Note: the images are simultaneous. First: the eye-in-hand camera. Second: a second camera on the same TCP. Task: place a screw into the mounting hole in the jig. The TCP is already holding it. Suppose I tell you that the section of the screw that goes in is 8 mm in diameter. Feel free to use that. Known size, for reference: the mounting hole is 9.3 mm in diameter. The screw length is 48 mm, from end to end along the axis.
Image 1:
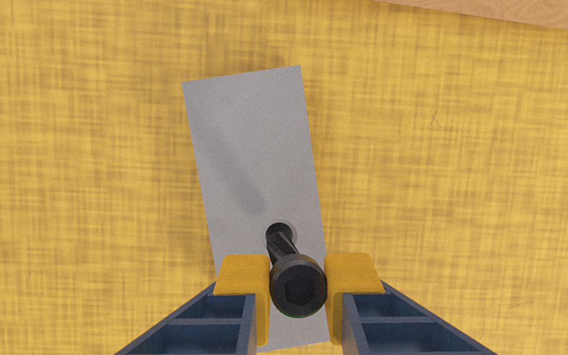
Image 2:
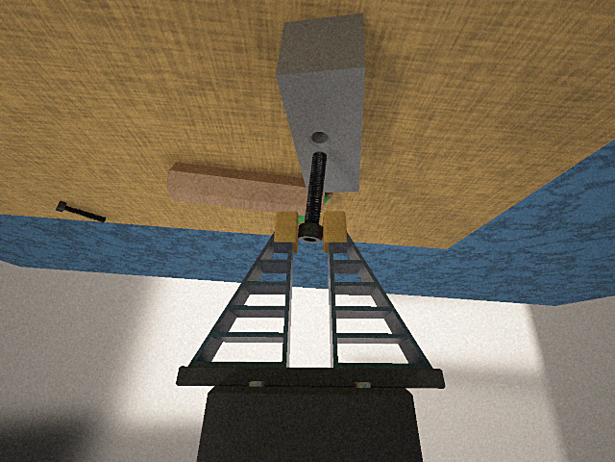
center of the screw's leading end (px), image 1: [278, 243]
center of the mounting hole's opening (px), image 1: [279, 236]
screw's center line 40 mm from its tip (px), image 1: [295, 279]
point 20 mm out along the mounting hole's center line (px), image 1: [281, 257]
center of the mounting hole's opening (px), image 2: [319, 139]
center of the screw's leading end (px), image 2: [319, 155]
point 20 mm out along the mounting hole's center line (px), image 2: [318, 169]
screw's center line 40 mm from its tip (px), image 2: [311, 224]
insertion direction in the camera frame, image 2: [0.06, -0.91, 0.40]
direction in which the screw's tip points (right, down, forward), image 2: [0.12, -0.95, 0.30]
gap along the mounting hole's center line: 9.9 mm
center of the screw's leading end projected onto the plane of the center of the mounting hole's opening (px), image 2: [320, 141]
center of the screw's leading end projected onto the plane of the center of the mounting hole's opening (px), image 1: [277, 234]
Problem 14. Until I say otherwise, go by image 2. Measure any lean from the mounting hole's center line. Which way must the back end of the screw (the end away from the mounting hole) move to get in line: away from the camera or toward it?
Toward it
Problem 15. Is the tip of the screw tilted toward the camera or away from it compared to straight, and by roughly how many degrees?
Toward the camera, 6°
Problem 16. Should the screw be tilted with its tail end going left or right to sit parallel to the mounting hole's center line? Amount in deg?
right, 3°
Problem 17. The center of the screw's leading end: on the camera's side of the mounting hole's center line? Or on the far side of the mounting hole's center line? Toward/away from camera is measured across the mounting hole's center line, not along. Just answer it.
far side
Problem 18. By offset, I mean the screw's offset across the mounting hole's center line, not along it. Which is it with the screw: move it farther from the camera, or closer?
Move it closer to the camera, 0.9 mm.
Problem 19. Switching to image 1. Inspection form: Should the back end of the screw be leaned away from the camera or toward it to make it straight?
The back end should be leaned 6° away from the camera.
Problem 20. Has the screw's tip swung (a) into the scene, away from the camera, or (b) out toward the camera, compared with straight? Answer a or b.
a
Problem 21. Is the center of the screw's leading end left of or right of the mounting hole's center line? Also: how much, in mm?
left, 0.5 mm
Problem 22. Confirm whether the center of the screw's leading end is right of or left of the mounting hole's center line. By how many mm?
left, 0.5 mm
